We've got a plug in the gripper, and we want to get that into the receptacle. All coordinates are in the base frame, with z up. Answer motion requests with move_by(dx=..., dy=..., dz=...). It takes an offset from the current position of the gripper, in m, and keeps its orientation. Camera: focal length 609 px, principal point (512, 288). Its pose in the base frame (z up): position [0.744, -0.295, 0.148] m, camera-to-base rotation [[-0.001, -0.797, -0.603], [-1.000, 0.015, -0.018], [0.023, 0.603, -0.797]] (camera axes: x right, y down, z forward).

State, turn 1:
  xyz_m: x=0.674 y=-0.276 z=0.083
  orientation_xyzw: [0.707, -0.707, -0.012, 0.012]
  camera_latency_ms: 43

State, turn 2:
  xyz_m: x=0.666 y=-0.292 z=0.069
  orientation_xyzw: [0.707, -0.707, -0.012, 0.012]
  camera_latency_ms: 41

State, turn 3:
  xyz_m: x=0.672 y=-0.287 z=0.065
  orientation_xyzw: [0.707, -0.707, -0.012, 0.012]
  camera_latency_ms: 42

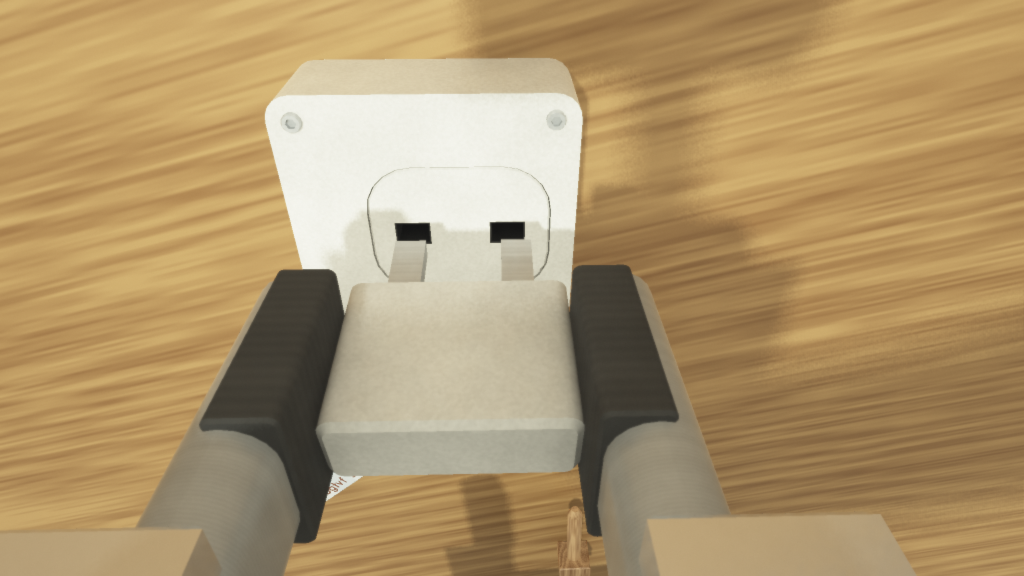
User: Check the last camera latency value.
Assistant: 42 ms

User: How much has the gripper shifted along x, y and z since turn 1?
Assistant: x=-0.002 y=-0.011 z=-0.018

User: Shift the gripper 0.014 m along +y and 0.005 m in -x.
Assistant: move_by(dx=-0.005, dy=0.014, dz=0.000)
